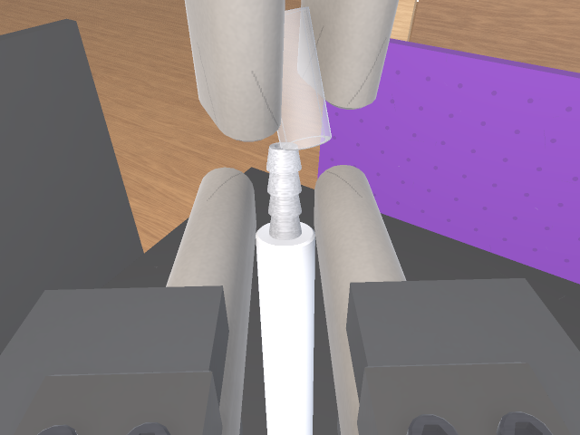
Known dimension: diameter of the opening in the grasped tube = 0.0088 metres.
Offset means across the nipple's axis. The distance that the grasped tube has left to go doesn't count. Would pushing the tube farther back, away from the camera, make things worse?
No
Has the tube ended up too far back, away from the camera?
No
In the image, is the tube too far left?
No
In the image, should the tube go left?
Yes
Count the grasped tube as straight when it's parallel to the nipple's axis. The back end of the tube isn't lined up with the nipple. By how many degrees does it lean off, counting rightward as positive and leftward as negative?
-11°
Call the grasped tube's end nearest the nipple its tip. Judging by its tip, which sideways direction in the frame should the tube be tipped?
Left
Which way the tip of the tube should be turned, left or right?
It should be turned to the left.
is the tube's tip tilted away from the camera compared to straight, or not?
no
